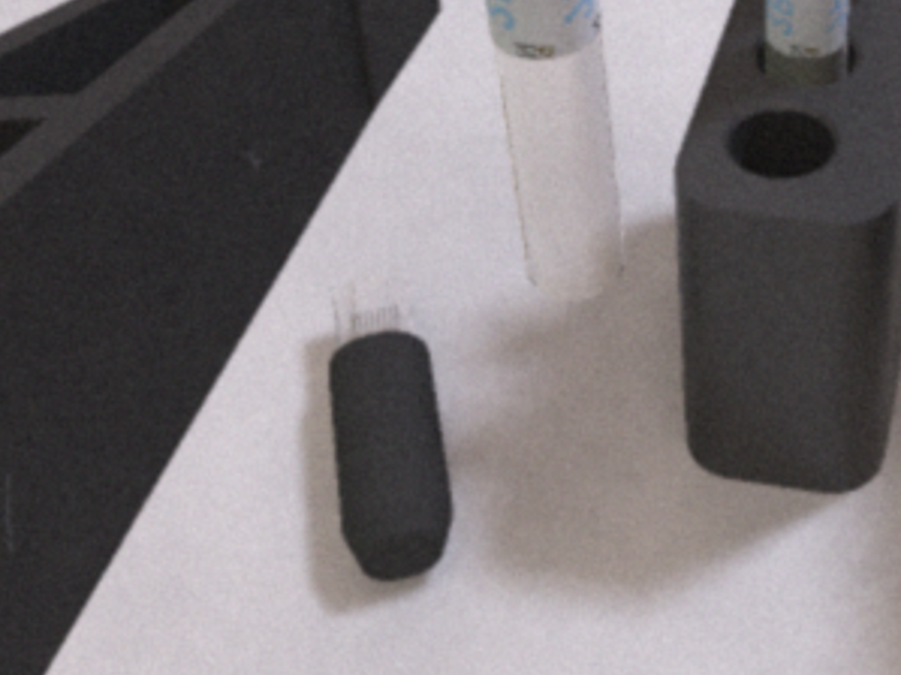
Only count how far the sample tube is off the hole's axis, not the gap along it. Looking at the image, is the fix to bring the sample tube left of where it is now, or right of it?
The fix is to bring it right.

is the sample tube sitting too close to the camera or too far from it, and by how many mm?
too close to the camera, 32.1 mm

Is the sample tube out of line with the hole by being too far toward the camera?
Yes

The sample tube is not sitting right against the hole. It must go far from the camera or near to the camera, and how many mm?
Far from the camera, by 32.1 mm.
